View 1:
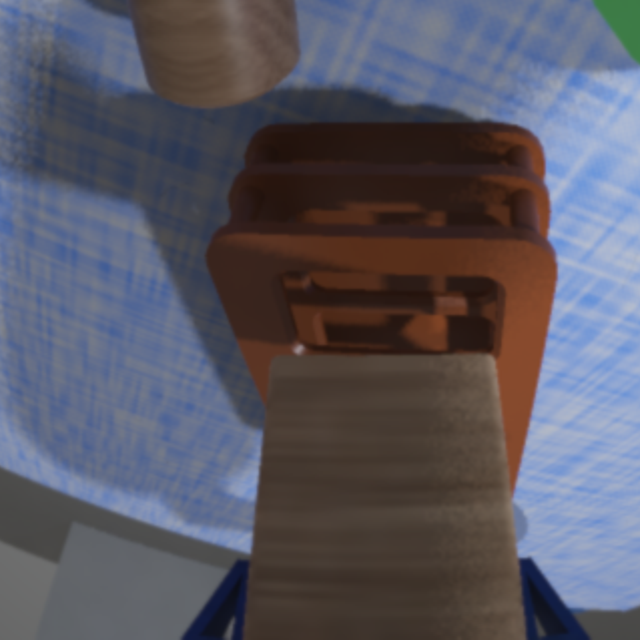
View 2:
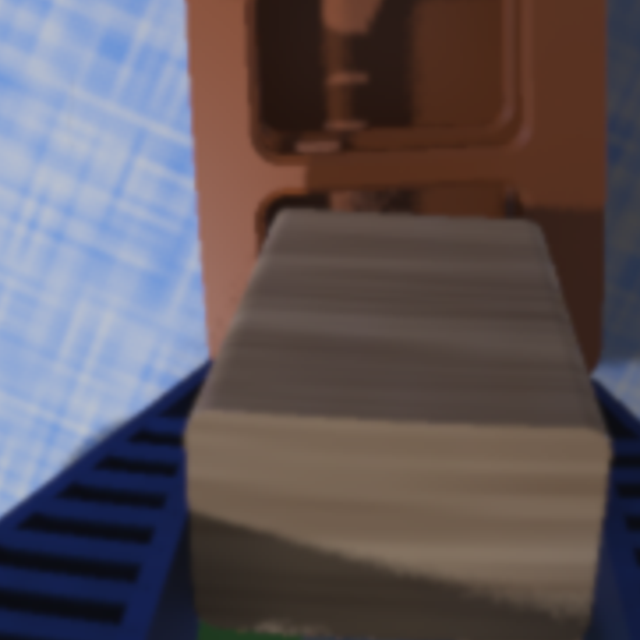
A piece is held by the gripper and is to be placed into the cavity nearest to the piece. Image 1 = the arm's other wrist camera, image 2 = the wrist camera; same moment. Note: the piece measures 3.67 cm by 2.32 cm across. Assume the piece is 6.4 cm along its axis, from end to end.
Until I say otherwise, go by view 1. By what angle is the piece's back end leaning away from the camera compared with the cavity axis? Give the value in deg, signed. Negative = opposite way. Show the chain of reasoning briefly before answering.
If it were straight, the piece would be seen about 60° from end-on
It's seen about 59° from end-on
Its back end leans 60 - 59 = 1° nearer to the camera, so its tip points further from the camera
Answer: -1
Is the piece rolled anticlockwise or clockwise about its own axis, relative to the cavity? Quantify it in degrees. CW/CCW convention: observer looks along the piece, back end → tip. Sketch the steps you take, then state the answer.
Across its tip, its midline runs from [277, 390] to [488, 388]
Matched to the cavity, that would run from [279, 394] to [488, 384]
So it's rolled about 4° clockwise
Answer: Clockwise, 4°
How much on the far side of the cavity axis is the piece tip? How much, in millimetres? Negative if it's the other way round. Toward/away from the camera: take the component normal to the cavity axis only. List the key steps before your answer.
View 1: tip at [383, 391], cavity at [390, 323]
View 2: tip at [405, 294], cavity at [397, 273]
Let g be the gap along the axis, d the offset away from view 1's camera, and s the offset to the right in view 1
s ≈ 0.2 mm
In view 1 it looks 12.1 mm out along the axis: 0.81 g + 0.59 d = 12.1
In view 2 it looks 3.1 mm out along the axis: 0.34 g - 0.88 d - 0.33 s = 3.1
Solving: g = 13.7 mm, d = 1.7 mm
Answer: 1.7
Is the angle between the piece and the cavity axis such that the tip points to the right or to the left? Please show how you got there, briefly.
Tip at [383, 391]
30 mm back along its center line: [384, 556]
If it were straight, that would be at [362, 555]
The difference has a component of 21.7 px to the right
At about 6.68 px/mm, that's 21.7 / 6.68 = 3.2 mm
Its back end leans asin(3.2 / 30) = 6° that way, so its tip points to the left
Answer: Left
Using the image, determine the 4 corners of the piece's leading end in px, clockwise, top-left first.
[268, 353], [496, 352], [480, 419], [285, 421]
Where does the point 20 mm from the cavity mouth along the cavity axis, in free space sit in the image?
[378, 418]
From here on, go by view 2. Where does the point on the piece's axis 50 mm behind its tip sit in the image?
[397, 466]
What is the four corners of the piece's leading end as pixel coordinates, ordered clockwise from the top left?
[274, 206], [543, 220], [530, 376], [272, 363]
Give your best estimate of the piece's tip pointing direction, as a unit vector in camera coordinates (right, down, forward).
[-0.04, -0.17, 0.98]
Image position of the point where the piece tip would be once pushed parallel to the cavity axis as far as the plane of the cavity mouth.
[396, 263]
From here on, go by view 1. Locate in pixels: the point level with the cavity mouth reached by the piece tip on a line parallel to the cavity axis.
[390, 328]
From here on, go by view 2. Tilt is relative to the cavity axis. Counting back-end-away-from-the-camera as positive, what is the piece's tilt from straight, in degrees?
-2 degrees
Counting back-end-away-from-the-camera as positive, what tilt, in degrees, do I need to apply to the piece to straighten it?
2 degrees
